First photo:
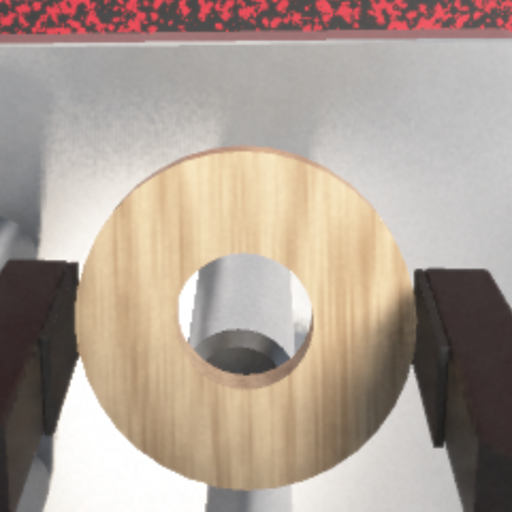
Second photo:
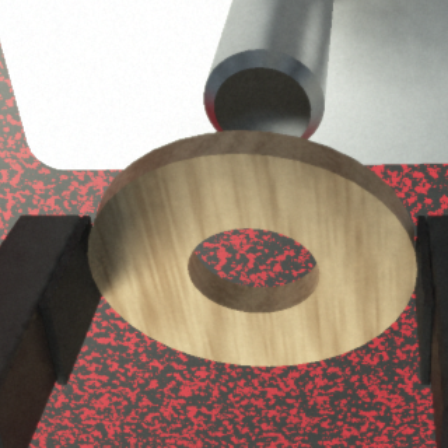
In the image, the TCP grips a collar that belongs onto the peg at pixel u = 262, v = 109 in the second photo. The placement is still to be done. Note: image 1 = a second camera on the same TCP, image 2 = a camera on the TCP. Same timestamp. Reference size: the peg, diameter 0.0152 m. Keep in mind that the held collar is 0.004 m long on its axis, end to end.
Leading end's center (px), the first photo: x=245, y=309
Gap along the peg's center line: 7.6 mm
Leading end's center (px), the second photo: x=257, y=246
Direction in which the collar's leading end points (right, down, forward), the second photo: [0.00, -0.65, 0.76]
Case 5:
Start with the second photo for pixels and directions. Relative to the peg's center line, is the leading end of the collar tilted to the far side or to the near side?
Near side
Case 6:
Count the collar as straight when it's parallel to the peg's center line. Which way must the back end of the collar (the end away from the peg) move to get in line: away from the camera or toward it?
Toward it
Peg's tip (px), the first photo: x=239, y=388
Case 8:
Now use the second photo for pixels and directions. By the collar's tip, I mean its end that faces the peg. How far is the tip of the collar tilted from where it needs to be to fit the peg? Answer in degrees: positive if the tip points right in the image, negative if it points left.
-2°
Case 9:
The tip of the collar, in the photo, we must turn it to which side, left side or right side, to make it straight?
right
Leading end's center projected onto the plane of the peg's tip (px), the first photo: x=246, y=279
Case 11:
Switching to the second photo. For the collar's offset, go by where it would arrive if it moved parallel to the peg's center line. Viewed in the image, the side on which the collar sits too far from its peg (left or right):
Right
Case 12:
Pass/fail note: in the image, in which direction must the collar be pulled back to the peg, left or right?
Left
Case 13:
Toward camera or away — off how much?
15.2 mm away from the camera.
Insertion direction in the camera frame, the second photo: [0.00, -0.52, 0.85]
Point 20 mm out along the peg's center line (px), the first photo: x=234, y=494
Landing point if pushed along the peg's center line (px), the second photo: x=263, y=209
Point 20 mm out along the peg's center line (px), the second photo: x=242, y=210
